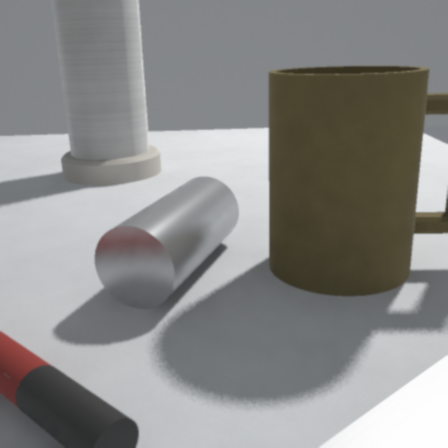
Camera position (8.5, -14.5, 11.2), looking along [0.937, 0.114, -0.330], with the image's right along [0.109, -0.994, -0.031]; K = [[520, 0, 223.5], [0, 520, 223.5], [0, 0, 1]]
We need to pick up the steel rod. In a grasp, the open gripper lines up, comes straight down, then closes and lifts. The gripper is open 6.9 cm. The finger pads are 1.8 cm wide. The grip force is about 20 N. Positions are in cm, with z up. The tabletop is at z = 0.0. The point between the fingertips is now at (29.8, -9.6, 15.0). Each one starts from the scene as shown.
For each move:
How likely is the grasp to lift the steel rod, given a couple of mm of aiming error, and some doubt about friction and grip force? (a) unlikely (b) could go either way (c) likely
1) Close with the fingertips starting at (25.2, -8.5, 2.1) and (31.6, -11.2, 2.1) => a
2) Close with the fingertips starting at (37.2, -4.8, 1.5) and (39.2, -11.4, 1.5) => a
